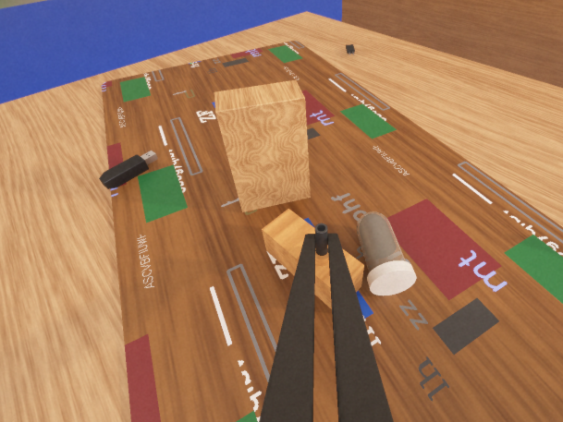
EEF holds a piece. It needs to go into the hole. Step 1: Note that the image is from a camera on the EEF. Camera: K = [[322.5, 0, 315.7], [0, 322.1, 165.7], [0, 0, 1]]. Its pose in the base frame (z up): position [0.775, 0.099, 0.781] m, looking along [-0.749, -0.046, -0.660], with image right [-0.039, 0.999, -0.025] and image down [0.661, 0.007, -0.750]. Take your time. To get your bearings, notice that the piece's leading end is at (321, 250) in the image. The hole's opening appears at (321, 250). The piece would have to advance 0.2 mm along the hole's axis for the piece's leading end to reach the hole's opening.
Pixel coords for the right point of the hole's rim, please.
(328, 250)
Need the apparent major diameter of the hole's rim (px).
13
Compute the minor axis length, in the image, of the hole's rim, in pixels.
11
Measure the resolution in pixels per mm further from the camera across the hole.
1.5
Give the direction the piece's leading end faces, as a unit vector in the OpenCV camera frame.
[0.03, 0.75, 0.66]
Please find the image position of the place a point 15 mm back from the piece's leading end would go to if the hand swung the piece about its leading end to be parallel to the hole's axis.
(321, 234)
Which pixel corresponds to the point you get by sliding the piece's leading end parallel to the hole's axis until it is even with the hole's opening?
(321, 250)
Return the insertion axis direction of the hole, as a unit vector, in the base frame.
[0.00, 0.00, -1.00]
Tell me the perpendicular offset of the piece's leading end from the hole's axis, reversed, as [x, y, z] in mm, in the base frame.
[-0.1, 0.0, 0.0]
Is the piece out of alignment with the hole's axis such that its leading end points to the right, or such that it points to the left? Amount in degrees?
0°
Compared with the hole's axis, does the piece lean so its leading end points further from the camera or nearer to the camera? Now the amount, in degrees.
0°
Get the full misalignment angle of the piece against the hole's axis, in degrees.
0
